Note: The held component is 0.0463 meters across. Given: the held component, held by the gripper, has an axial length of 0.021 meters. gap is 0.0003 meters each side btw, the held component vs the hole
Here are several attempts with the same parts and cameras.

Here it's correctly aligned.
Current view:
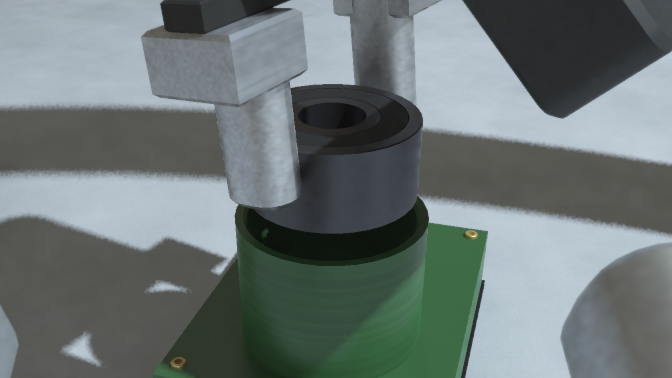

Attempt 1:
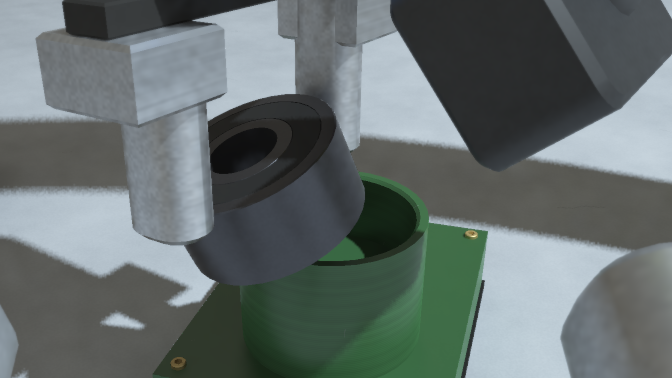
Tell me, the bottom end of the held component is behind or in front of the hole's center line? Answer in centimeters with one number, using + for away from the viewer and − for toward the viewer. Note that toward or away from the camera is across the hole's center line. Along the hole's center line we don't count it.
-1.74
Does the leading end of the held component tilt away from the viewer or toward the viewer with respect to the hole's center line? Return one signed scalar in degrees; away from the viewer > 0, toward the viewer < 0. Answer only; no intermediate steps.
7
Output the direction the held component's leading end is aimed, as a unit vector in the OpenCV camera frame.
[0.35, 0.73, 0.59]
